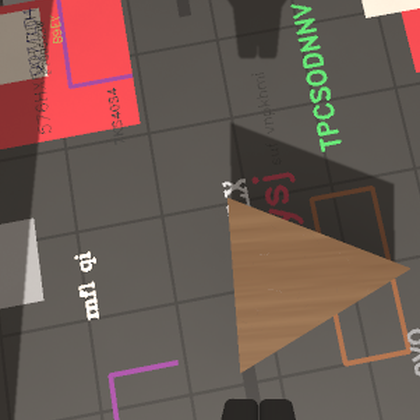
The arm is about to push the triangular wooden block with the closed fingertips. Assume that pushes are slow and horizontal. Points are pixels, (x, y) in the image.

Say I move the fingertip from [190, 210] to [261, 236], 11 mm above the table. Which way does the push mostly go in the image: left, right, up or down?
right

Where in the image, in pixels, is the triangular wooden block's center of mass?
[290, 277]

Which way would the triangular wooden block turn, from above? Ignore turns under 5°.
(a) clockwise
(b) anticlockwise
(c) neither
a
